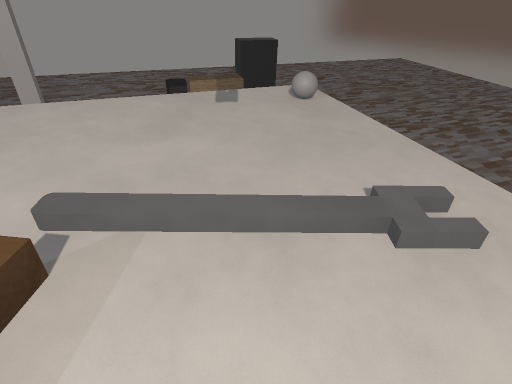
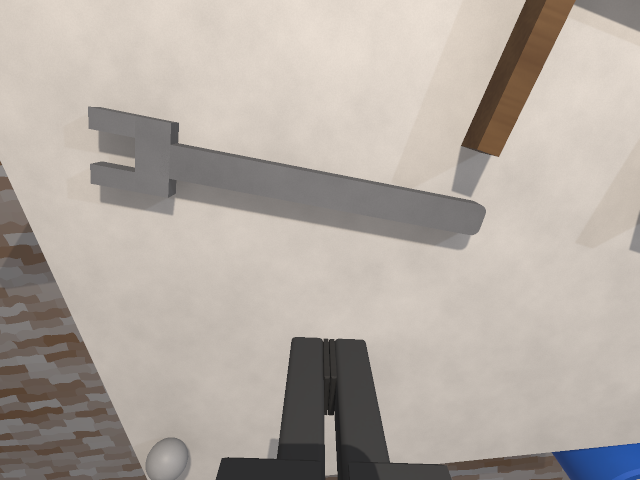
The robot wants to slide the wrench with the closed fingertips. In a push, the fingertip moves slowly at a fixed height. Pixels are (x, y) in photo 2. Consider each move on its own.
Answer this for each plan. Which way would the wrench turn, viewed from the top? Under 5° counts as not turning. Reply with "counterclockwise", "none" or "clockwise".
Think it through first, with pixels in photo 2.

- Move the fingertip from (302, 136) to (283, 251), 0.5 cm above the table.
Center of mass: (276, 180)
Looking along the push, its line passes 1.3 cm left of the center of mass.
Pushing on the left turns it clockwise.
Answer: clockwise

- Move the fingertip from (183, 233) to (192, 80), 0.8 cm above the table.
Center of mass: (276, 180)
Looking along the push, its line passes 6.2 cm left of the center of mass.
Pushing on the left turns it clockwise.
Answer: clockwise
